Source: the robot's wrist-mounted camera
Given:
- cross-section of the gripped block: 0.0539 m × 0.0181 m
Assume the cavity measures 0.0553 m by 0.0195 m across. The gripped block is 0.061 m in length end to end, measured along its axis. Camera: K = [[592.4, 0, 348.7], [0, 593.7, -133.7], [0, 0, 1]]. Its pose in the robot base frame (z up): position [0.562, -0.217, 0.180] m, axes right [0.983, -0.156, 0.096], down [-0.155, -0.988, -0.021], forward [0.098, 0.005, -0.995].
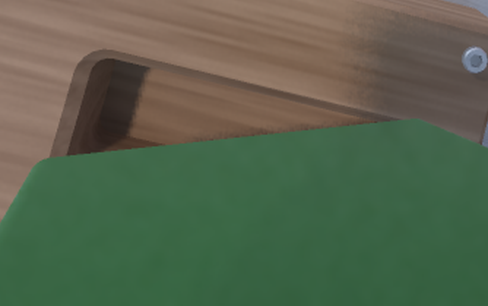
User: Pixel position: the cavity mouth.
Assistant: [244, 157]
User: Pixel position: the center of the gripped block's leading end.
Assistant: [250, 209]
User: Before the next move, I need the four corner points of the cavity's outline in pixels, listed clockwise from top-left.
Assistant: [91, 58], [422, 137], [391, 253], [56, 179]
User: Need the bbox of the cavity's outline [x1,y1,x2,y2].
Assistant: [56, 58, 422, 253]
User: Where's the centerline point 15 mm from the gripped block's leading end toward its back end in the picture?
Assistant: [275, 253]
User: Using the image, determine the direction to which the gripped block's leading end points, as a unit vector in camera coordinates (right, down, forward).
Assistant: [-0.34, 0.20, 0.92]
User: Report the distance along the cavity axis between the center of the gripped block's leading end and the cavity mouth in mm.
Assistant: 17.3 mm
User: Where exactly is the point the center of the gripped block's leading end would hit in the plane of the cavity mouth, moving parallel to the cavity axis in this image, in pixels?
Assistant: [257, 150]
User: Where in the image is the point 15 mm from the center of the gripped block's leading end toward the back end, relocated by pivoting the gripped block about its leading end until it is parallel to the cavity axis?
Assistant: [240, 285]
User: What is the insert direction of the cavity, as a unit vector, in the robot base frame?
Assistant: [0.00, 0.00, -1.00]
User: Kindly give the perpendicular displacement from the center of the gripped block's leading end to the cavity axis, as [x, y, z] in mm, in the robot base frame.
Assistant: [-2.3, -0.8, 0.0]
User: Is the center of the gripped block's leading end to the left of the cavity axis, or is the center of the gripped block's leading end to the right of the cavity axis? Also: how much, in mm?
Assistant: Right, 1.9 mm
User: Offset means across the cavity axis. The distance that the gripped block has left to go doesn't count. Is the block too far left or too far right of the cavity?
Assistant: right
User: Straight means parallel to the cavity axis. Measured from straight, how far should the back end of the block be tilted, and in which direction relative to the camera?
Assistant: 13°, away from the camera
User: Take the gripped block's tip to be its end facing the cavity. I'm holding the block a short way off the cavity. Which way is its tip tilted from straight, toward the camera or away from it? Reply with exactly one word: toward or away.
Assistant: away
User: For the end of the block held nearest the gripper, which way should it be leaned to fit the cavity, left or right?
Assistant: left
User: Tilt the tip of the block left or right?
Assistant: Right
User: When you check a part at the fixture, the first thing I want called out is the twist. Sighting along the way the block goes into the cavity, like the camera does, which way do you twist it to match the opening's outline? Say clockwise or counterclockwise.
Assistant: clockwise
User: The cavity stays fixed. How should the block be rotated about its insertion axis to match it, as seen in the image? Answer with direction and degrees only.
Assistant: clockwise 14 degrees
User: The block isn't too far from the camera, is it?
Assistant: No, it isn't.
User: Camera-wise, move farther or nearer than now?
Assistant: Farther
